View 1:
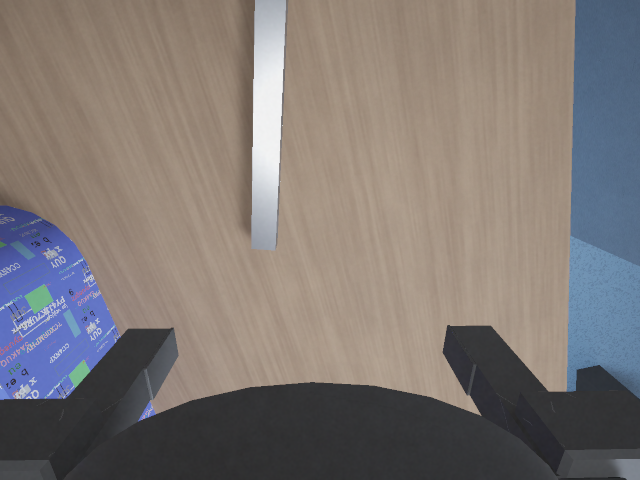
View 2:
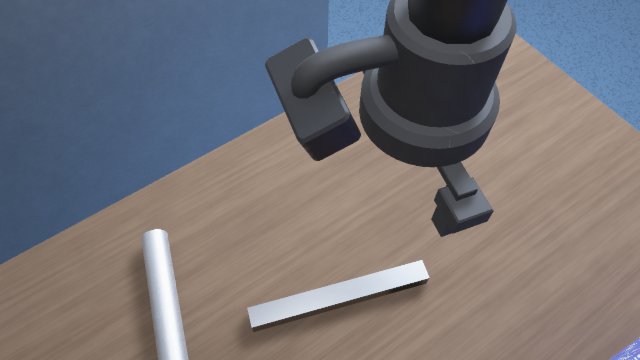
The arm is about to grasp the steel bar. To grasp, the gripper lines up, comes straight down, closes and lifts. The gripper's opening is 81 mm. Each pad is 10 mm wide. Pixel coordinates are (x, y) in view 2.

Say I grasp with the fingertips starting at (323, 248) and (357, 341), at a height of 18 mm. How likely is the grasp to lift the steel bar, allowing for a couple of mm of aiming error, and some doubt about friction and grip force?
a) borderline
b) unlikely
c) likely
b
